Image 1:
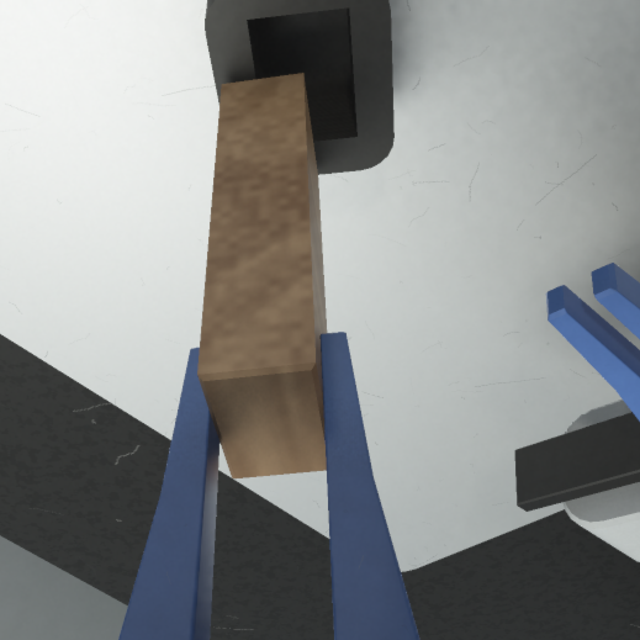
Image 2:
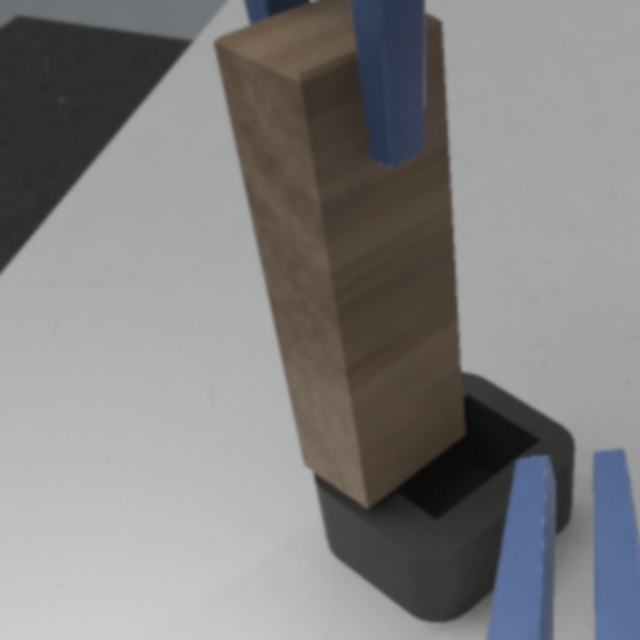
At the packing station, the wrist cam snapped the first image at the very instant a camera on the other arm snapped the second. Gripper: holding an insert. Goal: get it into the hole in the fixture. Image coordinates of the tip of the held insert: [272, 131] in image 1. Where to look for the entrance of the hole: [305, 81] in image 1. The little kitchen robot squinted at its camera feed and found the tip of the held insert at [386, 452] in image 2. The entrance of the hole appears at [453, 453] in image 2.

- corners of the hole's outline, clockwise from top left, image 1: [246, 19], [349, 7], [357, 136], [266, 146]
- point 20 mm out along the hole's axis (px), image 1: [307, 128]
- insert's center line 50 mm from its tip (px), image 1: [271, 267]
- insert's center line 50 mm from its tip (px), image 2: [360, 256]
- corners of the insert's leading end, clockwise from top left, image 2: [310, 467], [402, 402], [459, 437], [368, 507]
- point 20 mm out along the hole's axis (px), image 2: [448, 384]
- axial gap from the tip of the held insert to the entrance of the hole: 2.2 mm
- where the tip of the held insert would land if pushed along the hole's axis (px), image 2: [387, 459]
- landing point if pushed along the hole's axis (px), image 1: [272, 126]
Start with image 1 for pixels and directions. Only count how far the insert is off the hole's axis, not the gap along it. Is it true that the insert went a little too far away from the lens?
Yes
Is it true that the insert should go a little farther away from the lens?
No
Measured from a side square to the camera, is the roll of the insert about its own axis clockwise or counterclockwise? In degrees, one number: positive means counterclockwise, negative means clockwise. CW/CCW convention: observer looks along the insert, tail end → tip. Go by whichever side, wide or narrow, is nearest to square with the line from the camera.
9
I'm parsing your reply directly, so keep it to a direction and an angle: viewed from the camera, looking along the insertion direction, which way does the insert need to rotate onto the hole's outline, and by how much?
clockwise 2°
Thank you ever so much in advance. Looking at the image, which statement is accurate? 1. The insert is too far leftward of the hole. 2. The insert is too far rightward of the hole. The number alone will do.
1
